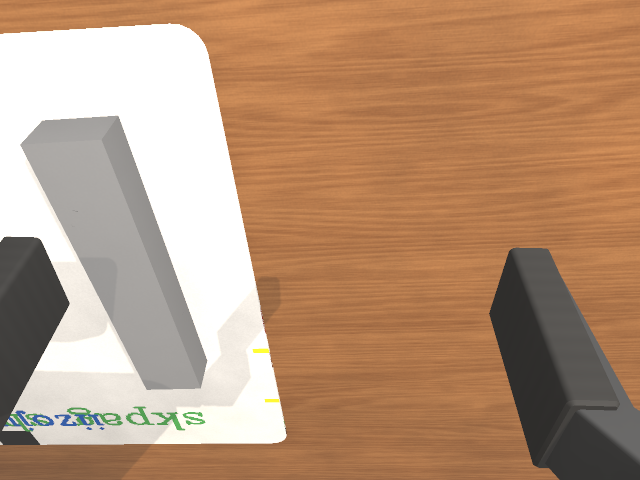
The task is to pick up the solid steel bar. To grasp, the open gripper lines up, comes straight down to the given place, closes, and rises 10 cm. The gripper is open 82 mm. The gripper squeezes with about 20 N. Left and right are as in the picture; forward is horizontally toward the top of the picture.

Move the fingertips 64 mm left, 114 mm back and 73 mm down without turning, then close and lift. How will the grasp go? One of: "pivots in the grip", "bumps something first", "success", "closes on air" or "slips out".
success

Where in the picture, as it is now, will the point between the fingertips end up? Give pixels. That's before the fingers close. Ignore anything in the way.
(159, 343)
